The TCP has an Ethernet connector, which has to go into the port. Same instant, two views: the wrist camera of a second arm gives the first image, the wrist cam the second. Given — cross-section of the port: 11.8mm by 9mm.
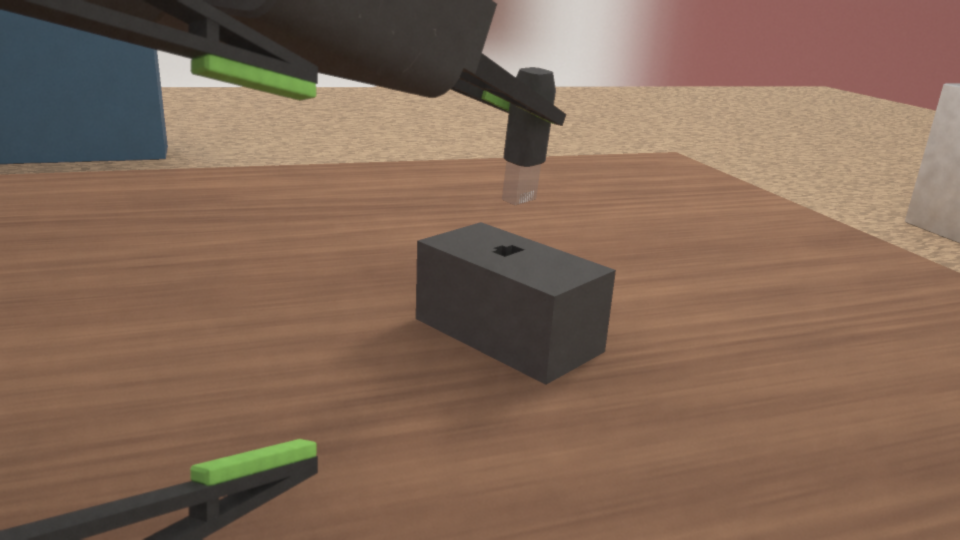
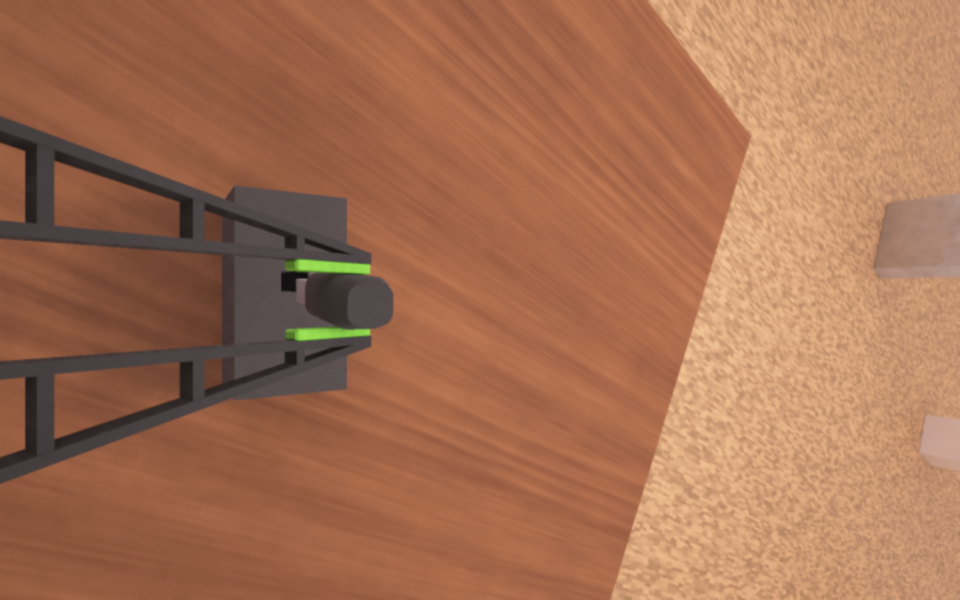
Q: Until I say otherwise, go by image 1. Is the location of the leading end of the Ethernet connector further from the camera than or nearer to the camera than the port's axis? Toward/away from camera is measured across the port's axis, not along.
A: Nearer
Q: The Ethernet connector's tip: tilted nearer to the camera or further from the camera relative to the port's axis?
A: Further
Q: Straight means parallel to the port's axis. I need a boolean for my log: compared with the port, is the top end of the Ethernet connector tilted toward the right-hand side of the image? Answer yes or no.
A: yes
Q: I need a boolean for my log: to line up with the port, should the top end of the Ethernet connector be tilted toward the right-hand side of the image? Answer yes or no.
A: no
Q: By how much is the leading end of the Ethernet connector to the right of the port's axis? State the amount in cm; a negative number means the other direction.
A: 0.25
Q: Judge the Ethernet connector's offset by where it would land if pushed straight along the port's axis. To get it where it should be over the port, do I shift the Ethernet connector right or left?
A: left
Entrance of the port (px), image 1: [508, 250]
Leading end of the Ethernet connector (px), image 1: [518, 199]
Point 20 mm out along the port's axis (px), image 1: [512, 199]
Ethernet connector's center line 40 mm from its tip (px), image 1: [533, 90]
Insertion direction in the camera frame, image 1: [-0.05, 0.92, 0.38]
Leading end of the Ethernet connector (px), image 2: [316, 290]
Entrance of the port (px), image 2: [299, 281]
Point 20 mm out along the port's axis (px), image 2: [315, 279]
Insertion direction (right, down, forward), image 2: [-0.55, 0.00, 0.83]
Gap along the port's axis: 2.08 cm
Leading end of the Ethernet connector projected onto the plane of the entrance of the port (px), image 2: [299, 291]
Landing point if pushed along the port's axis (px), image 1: [514, 253]
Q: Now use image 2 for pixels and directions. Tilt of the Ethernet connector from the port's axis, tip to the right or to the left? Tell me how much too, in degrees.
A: Right, 1 degree
